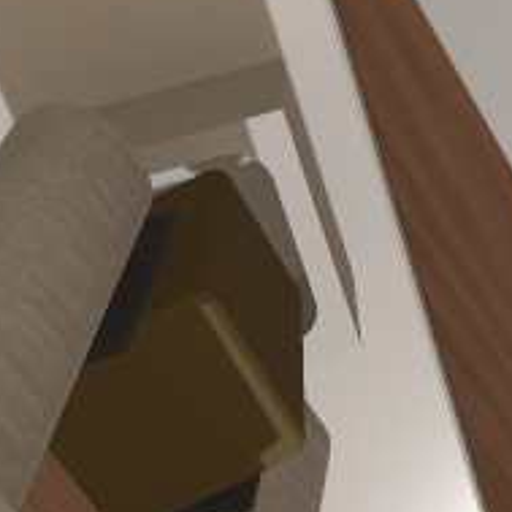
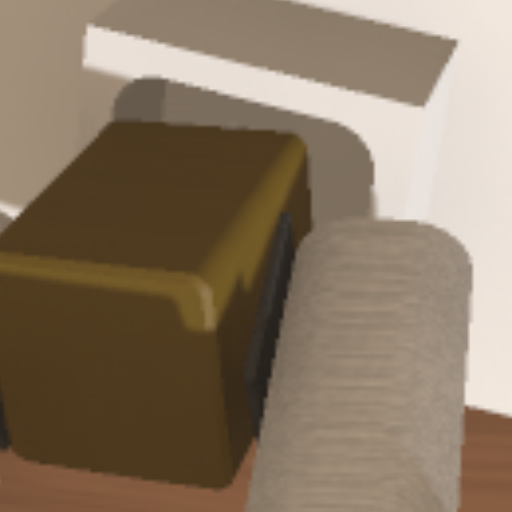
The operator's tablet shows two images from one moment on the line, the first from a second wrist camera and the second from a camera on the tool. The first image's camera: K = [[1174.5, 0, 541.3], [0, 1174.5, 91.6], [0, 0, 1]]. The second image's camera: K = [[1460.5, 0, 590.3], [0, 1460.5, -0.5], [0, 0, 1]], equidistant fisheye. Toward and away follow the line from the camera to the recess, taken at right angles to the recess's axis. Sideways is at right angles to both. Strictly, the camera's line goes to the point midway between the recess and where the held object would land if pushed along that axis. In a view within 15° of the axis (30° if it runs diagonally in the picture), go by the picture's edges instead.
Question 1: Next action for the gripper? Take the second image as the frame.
Twist the grasped piece 11° clockwise, as seen from its tail end. Then push it straight in.
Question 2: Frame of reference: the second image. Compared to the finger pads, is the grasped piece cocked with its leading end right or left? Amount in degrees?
7° right
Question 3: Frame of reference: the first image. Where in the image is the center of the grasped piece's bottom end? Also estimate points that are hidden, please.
[185, 271]
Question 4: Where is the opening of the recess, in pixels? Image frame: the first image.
[184, 274]
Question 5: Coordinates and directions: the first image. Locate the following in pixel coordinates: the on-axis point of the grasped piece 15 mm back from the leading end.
[172, 353]
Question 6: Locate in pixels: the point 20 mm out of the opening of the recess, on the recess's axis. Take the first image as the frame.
[167, 386]
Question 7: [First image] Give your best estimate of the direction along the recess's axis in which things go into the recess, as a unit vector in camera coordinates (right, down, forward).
[-0.20, -0.35, 0.91]
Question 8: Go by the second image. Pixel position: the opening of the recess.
[231, 221]
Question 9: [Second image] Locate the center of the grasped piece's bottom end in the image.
[213, 220]
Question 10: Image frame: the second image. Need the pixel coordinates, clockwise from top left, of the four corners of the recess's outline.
[116, 65], [381, 132], [343, 367], [98, 299]
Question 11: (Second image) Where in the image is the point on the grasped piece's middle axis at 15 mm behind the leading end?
[150, 307]
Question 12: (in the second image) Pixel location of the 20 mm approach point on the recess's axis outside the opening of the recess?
[149, 340]
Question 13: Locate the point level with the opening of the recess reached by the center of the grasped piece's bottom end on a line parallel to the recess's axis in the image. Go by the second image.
[219, 212]
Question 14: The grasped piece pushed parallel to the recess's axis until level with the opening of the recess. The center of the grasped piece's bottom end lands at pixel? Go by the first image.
[186, 263]
